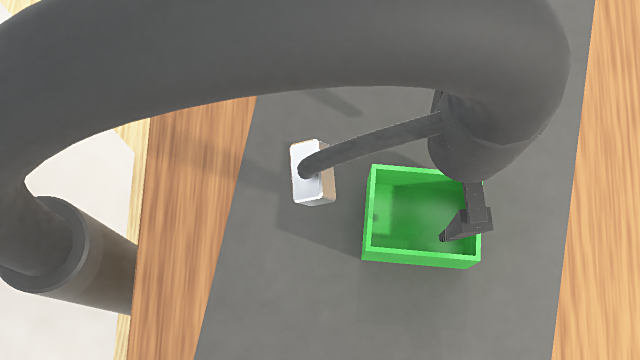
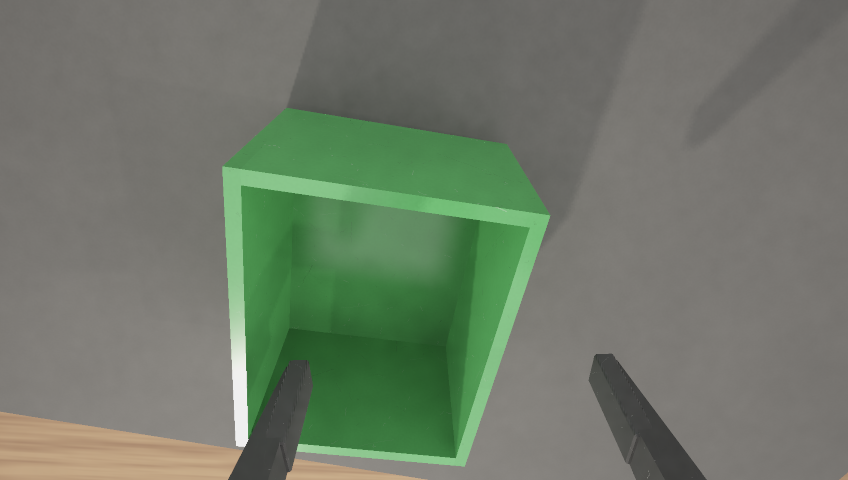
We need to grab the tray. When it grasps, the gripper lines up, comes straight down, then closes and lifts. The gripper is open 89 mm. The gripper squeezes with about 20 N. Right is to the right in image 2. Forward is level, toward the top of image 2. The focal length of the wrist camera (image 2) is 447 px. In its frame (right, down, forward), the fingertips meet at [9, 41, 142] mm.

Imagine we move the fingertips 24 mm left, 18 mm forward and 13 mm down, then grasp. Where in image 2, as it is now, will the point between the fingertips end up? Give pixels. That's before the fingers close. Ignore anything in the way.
[375, 302]

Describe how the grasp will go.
It's held firmly, and lifts cleanly.

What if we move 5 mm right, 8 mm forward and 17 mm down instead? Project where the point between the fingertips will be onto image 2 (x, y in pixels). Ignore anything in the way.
[462, 317]

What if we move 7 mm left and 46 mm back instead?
[428, 461]

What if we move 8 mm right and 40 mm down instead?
[464, 295]

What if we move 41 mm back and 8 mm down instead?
[446, 433]
